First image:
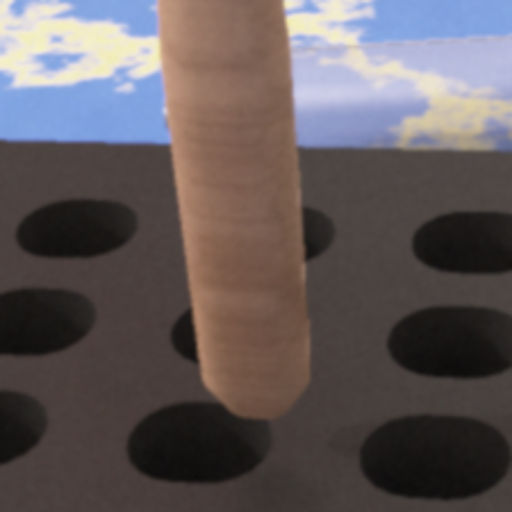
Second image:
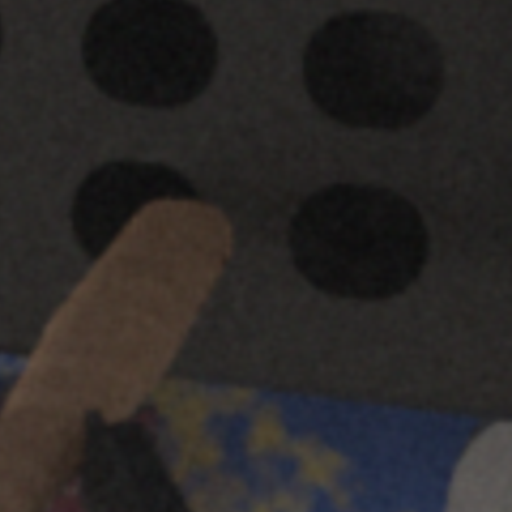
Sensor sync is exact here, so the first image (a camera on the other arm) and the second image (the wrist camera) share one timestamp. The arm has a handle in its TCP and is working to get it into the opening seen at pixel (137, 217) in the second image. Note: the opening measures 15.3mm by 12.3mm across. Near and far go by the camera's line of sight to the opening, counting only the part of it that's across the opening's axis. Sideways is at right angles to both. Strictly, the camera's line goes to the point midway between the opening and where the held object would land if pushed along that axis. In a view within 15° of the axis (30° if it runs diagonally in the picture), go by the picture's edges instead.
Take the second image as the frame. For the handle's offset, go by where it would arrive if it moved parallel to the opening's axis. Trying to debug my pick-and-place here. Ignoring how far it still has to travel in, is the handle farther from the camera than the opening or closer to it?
Closer

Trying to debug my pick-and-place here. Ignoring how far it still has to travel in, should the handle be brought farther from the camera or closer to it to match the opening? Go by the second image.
Farther

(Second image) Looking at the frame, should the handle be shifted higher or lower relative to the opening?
Higher

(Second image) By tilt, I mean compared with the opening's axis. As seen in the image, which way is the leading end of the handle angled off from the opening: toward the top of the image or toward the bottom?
top

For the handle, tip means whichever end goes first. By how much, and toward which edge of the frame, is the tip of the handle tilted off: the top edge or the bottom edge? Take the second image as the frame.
6° toward the top edge

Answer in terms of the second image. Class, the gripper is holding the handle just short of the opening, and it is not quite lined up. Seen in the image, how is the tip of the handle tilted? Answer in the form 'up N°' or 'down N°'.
up 6°
